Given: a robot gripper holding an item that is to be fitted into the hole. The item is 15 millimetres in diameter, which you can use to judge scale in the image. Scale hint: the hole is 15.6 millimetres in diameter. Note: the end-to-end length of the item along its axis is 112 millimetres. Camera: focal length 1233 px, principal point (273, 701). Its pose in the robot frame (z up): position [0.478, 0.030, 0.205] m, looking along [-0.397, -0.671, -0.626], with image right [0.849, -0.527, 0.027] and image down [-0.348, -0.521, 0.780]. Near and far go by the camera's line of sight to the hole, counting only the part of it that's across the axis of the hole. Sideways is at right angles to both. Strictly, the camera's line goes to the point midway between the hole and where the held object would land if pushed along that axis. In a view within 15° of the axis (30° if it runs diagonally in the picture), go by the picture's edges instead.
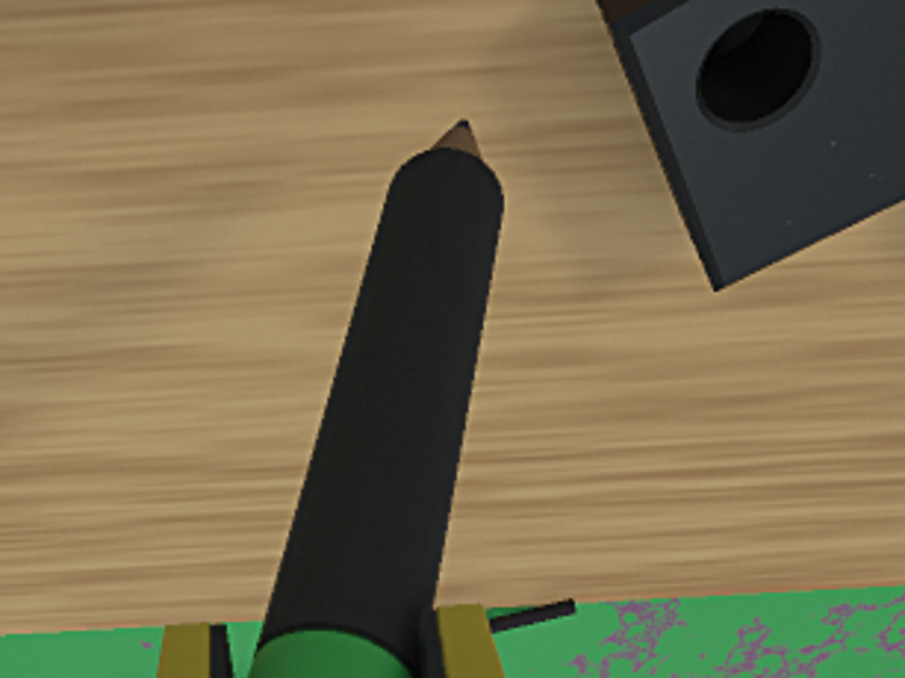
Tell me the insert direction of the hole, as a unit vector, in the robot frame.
[0.00, 0.00, -1.00]
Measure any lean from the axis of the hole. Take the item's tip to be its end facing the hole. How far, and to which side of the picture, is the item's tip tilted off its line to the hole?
12° to the right
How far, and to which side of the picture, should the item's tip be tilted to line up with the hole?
12° to the left
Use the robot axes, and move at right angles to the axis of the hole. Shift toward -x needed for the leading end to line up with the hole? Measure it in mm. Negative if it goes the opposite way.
-38
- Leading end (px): (463, 124)
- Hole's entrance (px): (757, 72)
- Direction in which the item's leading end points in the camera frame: [0.21, -0.77, 0.60]
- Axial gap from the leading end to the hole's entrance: 12 mm
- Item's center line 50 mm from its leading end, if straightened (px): (518, 340)
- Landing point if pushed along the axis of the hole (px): (453, 83)
